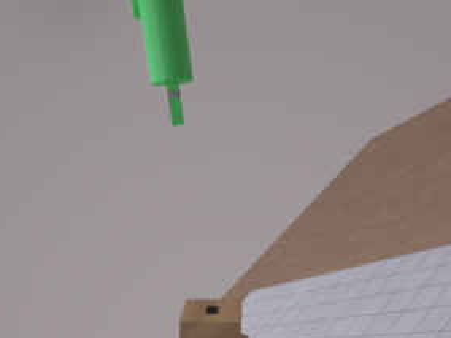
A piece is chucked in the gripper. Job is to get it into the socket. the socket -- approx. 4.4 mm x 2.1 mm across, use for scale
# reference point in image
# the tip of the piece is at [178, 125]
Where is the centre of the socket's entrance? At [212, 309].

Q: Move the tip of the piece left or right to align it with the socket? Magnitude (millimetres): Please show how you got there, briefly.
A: Tip at [178, 125], socket at [212, 309]
Gap along the axis ≈ 29.6 mm
Pushed straight in, it lands at [184, 312]
Its miss has a component of 27.5 px left
Scale that way ≈ 5.71 px/mm
Offset = 27.5 / 5.71 = 4.8 mm
Answer: right, 4.8 mm
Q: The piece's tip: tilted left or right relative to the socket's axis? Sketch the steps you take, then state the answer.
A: Tip at [178, 125]
10 mm back along its center line: [167, 49]
If it were straight, that would be at [175, 48]
The difference has a component of 8.1 px left
At about 6.99 px/mm, that's 8.1 / 6.99 = 1.2 mm
Its back end leans asin(1.2 / 10) = 7° that way, so its tip points right
Answer: right
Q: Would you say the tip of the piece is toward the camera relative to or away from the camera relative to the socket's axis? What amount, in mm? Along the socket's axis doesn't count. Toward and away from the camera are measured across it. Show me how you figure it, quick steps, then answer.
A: Tip at [178, 125], socket at [212, 309]
Gap along the axis ≈ 29.6 mm
Pushed straight in, it lands at [184, 312]
Its miss has a component of 1.8 px toward the camera
Scale that way ≈ 1.79 px/mm
Offset = 1.8 / 1.79 = 1.0 mm
Answer: toward, 1.0 mm
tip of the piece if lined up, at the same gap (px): [210, 125]
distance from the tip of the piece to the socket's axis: 4.9 mm
